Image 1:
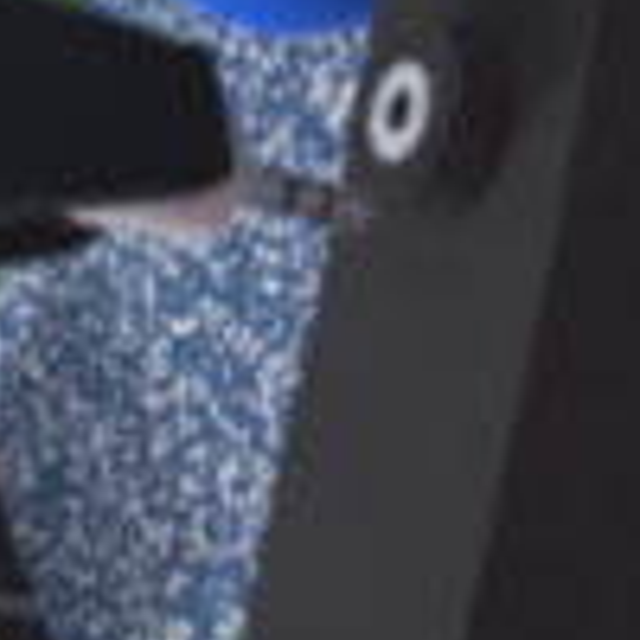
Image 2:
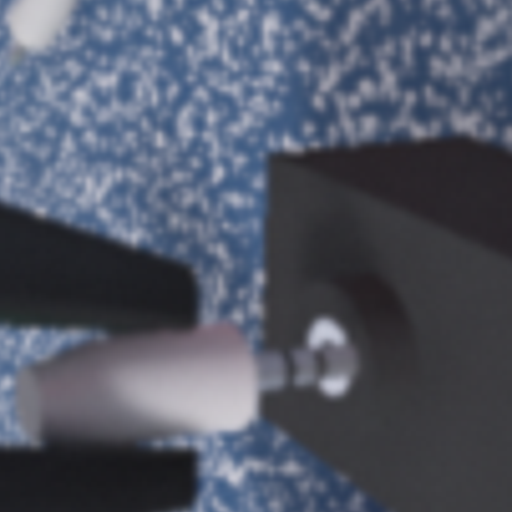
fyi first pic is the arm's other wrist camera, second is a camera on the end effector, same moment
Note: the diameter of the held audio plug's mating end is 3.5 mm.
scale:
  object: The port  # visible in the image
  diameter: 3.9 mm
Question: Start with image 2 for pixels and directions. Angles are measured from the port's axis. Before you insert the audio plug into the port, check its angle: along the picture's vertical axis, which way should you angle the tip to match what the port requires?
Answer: Up
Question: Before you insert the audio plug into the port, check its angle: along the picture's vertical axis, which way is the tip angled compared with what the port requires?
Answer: Down
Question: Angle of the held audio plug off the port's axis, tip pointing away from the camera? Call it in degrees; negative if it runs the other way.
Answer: 1
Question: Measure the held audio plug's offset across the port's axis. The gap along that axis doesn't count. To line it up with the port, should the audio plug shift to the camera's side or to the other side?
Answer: the other side
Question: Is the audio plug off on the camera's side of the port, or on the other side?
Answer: the camera's side
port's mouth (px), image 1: (399, 110)
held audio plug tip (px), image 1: (366, 213)
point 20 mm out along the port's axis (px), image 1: (182, 53)
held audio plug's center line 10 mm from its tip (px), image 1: (259, 187)
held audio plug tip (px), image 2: (352, 359)
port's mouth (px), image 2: (329, 357)
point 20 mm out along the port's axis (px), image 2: (160, 387)
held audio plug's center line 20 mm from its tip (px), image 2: (173, 383)
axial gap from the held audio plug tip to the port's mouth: 3.1 mm
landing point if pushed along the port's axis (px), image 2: (377, 354)
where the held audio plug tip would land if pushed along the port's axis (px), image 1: (398, 220)
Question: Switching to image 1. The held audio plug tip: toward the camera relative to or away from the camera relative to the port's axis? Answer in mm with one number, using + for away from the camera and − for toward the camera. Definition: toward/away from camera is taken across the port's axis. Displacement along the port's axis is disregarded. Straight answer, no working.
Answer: -4.0
